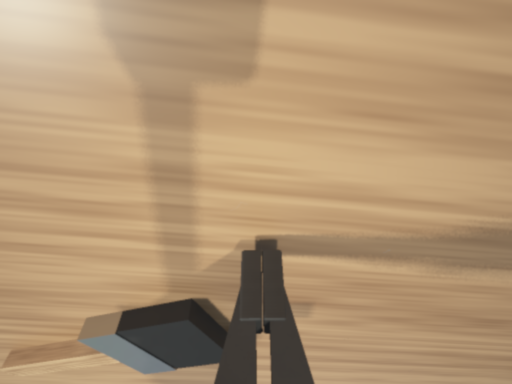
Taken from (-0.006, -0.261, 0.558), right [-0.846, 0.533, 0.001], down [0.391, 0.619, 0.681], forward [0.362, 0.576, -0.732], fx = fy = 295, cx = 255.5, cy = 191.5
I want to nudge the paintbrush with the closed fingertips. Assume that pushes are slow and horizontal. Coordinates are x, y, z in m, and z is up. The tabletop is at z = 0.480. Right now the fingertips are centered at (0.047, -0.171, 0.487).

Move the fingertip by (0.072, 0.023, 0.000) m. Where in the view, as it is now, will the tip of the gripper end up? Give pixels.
(172, 319)

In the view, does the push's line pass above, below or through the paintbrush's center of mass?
Through it

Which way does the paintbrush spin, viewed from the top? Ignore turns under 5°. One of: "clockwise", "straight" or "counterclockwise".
straight

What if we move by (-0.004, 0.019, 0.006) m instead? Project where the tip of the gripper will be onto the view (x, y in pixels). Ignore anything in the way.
(292, 289)

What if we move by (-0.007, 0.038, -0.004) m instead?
(313, 285)

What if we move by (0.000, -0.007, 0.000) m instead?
(252, 250)
